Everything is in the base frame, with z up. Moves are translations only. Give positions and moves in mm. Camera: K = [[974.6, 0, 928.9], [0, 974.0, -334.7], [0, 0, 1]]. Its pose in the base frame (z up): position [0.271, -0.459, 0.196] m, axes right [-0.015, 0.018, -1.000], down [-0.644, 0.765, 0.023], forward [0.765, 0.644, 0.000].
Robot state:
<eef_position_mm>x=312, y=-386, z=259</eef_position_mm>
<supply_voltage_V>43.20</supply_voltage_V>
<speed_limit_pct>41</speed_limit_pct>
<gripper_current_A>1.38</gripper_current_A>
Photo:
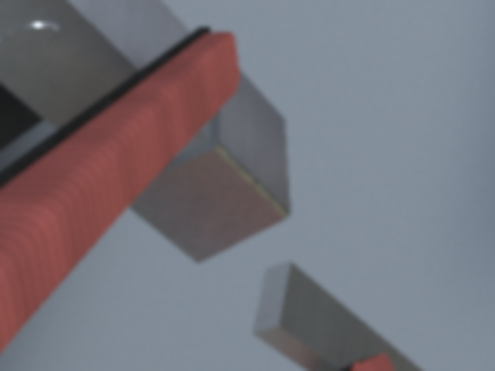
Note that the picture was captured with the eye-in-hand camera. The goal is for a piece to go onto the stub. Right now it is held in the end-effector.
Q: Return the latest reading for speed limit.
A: 41%

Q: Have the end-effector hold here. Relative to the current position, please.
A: x=0, y=0, z=0

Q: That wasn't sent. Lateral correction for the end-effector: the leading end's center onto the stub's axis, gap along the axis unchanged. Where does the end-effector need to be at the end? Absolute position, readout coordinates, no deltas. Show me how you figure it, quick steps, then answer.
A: Now at x=312, y=-386, z=259
Move by x=-6, y=0, z=-1
x: 312 - 6 = 306
y: -386 + 0 = -386
z: 259 - 1 = 258
=> x=306, y=-386, z=258
